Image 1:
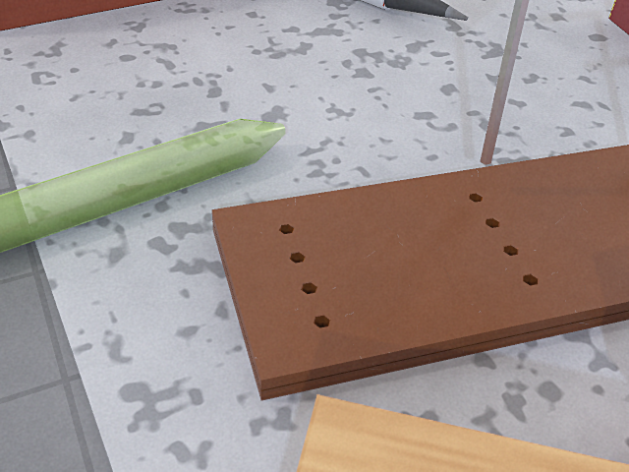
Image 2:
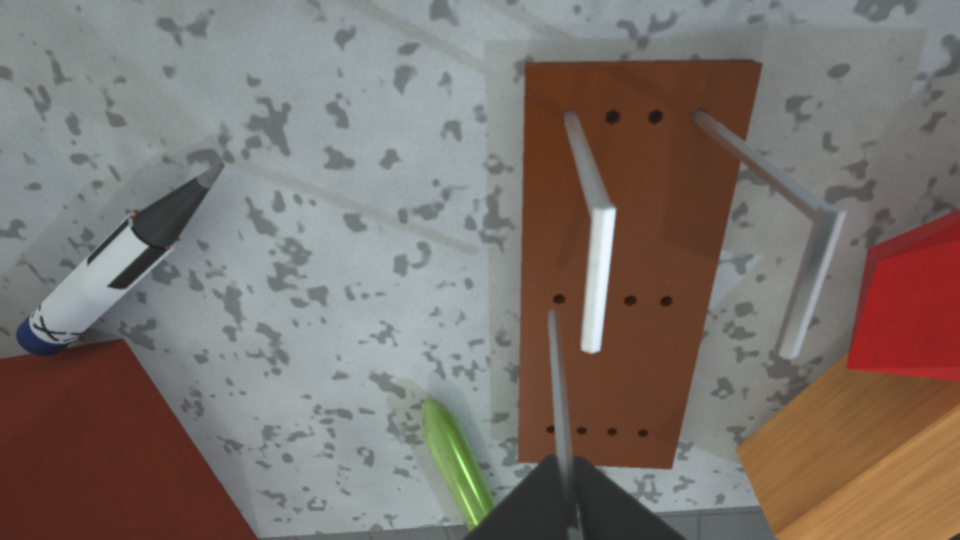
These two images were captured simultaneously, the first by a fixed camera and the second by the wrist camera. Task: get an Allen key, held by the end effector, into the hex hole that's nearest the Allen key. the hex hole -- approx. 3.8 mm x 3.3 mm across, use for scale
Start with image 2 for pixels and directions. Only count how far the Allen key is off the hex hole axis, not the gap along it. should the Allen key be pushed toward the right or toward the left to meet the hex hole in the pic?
toward the right
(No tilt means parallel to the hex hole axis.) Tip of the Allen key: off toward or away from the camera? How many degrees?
Toward, 2°
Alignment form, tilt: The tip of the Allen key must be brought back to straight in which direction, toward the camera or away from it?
The tip must be brought back 2° away from the camera.
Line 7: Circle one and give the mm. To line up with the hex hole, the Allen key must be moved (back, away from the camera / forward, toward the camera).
Back, away from the camera, 1.9 mm
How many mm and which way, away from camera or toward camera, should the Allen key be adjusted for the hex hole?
1.9 mm away from the camera.
